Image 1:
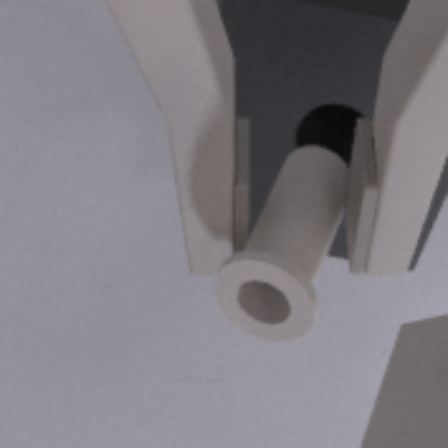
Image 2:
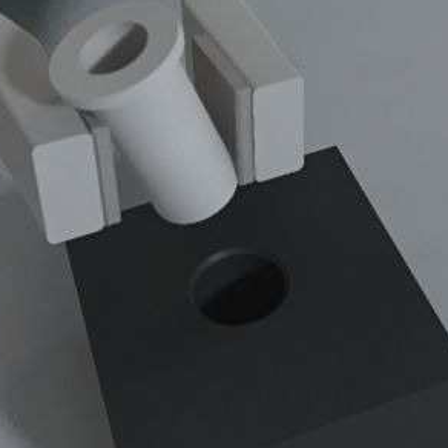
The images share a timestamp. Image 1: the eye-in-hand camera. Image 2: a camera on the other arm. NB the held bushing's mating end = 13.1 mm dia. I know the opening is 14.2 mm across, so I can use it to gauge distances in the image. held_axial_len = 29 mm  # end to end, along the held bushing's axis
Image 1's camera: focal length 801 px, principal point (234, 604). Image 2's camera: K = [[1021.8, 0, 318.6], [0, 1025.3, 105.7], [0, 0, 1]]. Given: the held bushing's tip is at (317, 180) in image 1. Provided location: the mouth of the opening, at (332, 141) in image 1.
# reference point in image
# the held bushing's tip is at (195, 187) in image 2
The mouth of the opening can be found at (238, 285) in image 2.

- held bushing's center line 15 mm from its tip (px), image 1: (290, 242)
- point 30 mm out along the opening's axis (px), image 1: (320, 264)
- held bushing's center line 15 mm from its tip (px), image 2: (155, 119)
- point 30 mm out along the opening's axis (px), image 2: (211, 137)
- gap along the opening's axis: 16.9 mm
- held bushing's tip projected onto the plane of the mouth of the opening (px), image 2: (211, 265)
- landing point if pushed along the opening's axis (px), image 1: (325, 111)
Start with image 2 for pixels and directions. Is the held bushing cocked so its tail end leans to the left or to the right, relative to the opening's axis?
left
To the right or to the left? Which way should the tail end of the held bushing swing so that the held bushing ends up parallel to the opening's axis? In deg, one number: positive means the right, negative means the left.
13.2
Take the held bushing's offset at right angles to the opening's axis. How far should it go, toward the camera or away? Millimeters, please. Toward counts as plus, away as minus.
+5.1 mm
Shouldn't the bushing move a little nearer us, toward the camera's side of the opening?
Yes
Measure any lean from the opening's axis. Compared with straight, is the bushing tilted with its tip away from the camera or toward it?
It's tilted with its tip away from the camera.
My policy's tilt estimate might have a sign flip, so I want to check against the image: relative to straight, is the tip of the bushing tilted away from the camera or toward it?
The tip is tilted away from the camera.
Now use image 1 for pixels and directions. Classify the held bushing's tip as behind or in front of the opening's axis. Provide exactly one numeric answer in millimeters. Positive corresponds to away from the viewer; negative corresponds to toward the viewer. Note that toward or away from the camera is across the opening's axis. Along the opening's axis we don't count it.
-5.9
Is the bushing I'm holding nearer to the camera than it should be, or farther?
It's nearer than it should be.
